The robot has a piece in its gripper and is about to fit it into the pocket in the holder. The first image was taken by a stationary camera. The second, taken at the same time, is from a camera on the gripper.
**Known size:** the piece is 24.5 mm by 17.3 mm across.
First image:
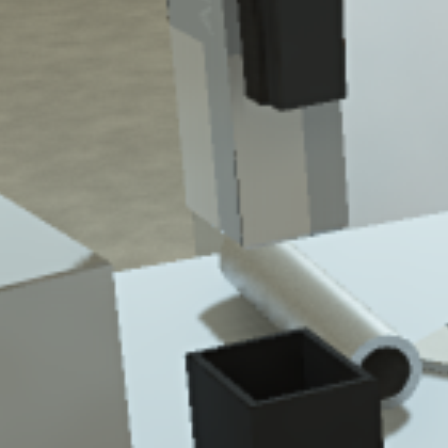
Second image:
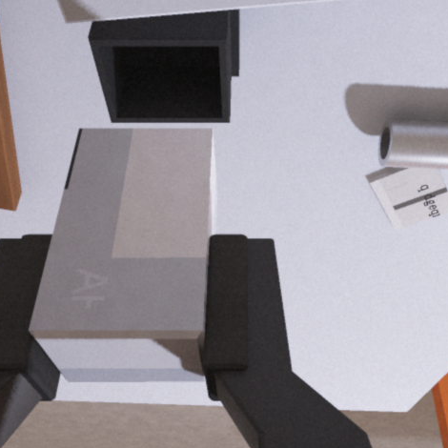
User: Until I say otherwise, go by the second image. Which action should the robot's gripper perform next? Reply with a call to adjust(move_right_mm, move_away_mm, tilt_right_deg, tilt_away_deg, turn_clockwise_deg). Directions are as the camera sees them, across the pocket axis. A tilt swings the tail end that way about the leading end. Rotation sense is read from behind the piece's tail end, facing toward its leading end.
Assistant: adjust(0.1, 0.1, 0, 0, 0)
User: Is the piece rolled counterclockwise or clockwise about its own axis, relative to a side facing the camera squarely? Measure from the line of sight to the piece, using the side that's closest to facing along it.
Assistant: Counterclockwise
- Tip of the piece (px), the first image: x=266, y=221
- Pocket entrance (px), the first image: x=279, y=365
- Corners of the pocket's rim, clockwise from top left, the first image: x=198, y=353, x=301, y=330, x=363, y=377, x=256, y=401
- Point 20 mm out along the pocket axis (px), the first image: x=269, y=246
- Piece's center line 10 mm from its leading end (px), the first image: x=261, y=159
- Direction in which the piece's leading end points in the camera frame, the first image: [0.13, 0.91, 0.39]
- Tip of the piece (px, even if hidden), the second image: x=153, y=160
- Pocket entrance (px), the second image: x=164, y=84
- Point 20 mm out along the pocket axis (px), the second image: x=156, y=146
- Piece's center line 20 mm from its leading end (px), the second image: x=143, y=239
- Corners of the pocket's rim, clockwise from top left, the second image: x=98, y=46, x=218, y=46, x=222, y=117, x=116, y=117
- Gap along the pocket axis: 24.2 mm
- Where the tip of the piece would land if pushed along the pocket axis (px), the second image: x=164, y=84
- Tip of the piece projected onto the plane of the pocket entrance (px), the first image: x=278, y=365
